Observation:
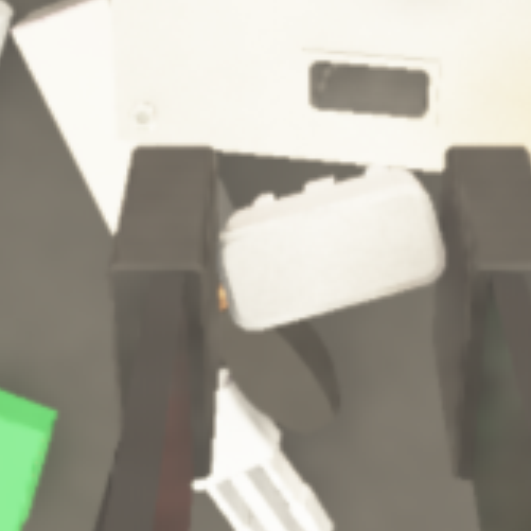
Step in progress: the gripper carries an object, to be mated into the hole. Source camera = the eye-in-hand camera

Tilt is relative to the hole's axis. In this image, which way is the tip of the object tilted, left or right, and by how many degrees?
Left, 3 degrees
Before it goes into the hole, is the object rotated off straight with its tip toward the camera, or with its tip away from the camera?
It's rotated with its tip away from the camera.
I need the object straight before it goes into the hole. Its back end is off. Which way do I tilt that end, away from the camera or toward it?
Away from the camera.
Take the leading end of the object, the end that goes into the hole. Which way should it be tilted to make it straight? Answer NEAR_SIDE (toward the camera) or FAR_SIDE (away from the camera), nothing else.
NEAR_SIDE
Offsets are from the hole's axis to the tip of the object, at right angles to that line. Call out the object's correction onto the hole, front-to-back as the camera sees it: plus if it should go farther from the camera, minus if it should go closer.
+2 mm
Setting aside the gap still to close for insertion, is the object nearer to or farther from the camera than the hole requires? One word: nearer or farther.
nearer
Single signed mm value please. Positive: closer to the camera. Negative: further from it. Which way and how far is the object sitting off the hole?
2
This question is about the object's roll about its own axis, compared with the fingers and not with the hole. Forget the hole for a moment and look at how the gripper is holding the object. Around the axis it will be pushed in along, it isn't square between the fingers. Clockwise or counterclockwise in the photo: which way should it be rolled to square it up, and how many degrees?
clockwise, 16 degrees
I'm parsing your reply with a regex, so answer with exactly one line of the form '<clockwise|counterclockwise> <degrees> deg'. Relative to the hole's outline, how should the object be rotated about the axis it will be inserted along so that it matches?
clockwise 19 deg
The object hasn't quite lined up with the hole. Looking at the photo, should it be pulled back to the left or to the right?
It should be pulled back to the left.
